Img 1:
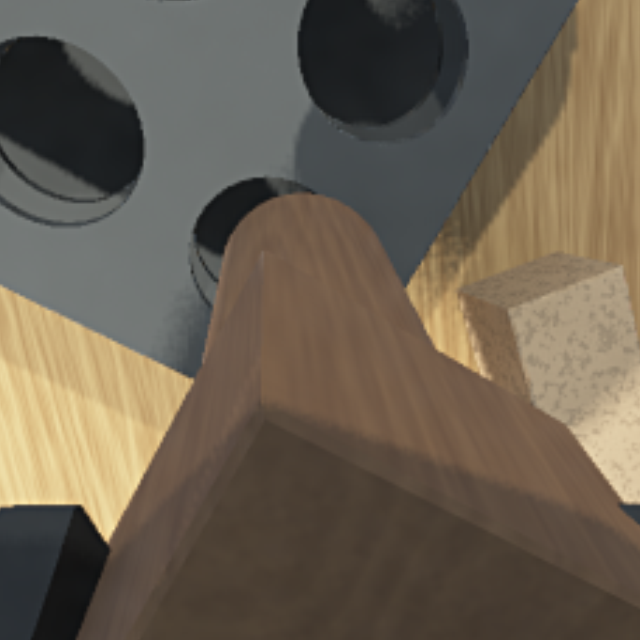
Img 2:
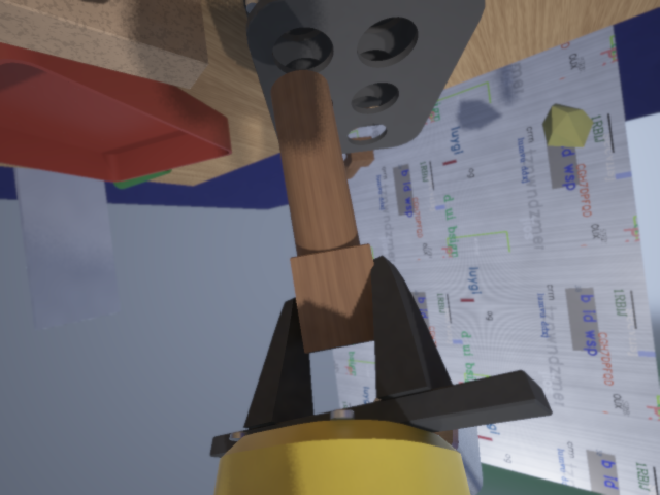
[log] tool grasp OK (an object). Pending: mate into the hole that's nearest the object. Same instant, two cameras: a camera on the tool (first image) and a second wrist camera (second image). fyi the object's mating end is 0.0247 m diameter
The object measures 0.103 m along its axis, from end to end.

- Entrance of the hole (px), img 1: (271, 260)
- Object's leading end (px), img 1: (306, 280)
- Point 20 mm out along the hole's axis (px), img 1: (277, 295)
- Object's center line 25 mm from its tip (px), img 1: (313, 327)
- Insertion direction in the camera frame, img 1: [-0.20, -0.49, 0.85]
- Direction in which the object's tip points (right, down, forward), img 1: [-0.17, -0.47, 0.87]
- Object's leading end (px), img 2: (300, 92)
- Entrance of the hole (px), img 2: (303, 54)
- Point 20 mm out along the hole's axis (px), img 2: (309, 96)
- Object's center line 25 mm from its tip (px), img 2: (309, 146)
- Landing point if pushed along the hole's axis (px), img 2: (296, 60)
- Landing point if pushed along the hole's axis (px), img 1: (299, 255)
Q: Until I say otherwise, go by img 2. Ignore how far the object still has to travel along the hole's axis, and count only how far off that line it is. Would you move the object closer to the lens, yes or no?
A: Yes
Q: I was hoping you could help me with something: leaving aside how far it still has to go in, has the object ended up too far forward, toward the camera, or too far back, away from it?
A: back
